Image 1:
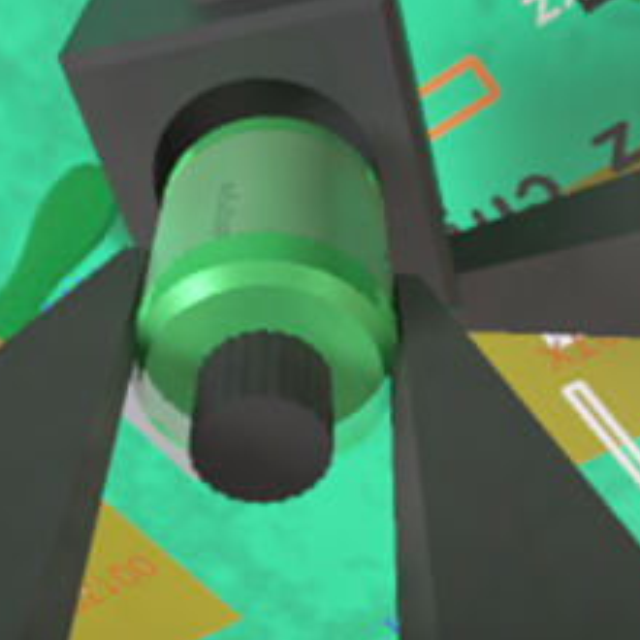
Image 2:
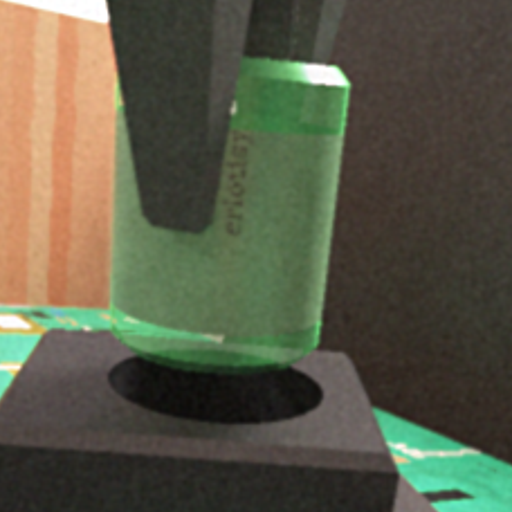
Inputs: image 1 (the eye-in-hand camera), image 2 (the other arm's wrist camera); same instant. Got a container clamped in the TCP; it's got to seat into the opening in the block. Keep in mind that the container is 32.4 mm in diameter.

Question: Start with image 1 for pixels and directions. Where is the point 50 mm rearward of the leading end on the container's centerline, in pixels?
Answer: (262, 430)

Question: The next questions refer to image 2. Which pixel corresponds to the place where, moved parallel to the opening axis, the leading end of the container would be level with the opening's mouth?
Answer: (210, 384)

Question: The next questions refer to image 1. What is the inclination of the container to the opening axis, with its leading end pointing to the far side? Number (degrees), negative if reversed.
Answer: 0

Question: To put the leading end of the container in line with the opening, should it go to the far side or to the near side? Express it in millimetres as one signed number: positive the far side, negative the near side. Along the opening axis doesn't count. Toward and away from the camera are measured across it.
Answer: -0.5

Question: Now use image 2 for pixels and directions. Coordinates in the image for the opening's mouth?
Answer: (217, 382)

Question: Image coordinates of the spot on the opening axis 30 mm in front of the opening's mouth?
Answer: (233, 193)

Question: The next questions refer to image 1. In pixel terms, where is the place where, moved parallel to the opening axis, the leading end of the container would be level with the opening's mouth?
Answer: (277, 187)

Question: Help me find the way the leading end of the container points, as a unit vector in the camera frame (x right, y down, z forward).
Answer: [-0.07, -0.56, 0.83]

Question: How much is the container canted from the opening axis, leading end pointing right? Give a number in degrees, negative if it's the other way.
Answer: -1

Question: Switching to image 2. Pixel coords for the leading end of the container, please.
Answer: (214, 342)

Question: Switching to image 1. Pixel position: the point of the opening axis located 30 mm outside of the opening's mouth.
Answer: (255, 289)

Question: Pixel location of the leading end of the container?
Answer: (275, 210)

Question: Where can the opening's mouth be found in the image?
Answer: (266, 183)

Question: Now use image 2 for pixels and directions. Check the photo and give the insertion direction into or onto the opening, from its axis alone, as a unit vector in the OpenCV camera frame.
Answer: [-0.12, 0.92, 0.39]

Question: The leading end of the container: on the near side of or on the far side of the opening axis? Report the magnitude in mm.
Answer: Near side, 1.4 mm

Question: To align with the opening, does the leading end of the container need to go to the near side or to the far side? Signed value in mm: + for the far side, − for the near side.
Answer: 1.4
